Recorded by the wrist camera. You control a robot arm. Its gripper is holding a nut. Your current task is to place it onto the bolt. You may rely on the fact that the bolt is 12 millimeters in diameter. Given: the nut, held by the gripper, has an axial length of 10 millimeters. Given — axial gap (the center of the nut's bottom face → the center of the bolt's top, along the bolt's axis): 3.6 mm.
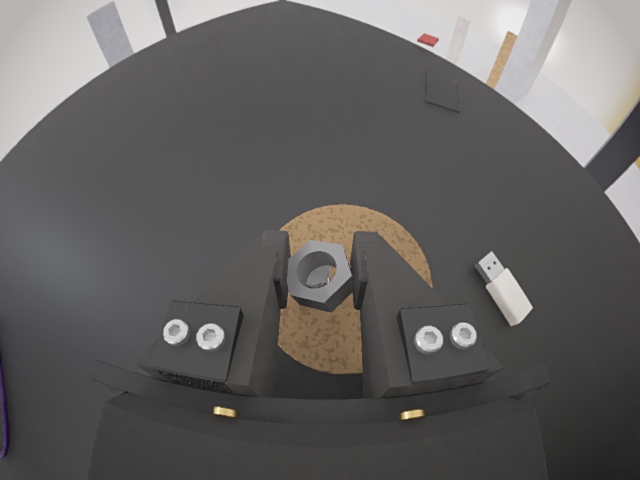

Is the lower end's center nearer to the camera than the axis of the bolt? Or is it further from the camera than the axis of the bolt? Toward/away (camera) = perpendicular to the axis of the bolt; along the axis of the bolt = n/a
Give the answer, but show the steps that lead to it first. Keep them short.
Lower end at [324, 282], bolt at [313, 270]
Gap along the axis ≈ 3.6 mm
Pushed straight on, it lands at [324, 285]
Its miss has a component of 15.5 px nearer to the camera
Scale that way ≈ 2.71 px/mm
Offset = 15.5 / 2.71 = 5.7 mm
So: nearer
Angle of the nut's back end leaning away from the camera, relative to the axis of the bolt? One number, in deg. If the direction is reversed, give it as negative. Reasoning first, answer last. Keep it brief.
Lower end at [324, 282]
10 mm back along its center line: [316, 269]
If it were straight, that would be at [324, 272]
The difference has a component of 3.6 px further from the camera
At about 3.14 px/mm, that's 3.6 / 3.14 = 1.1 mm
Its back end leans asin(1.1 / 10) = 6° that way, so its lower end points nearer to the camera
So: 6
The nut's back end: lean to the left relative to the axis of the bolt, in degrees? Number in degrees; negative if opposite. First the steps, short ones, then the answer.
Lower end at [324, 282]
10 mm back along its center line: [316, 269]
If it were straight, that would be at [324, 272]
The difference has a component of 8.6 px to the left
At about 3.34 px/mm, that's 8.6 / 3.34 = 2.6 mm
Its back end leans asin(2.6 / 10) = 15° that way, so its lower end points to the right
So: 15
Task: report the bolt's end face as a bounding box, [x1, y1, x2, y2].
[297, 255, 329, 285]
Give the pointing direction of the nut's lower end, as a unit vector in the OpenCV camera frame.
[0.26, 0.54, 0.80]
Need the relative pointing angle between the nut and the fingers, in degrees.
77
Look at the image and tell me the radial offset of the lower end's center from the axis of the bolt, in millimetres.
6.8
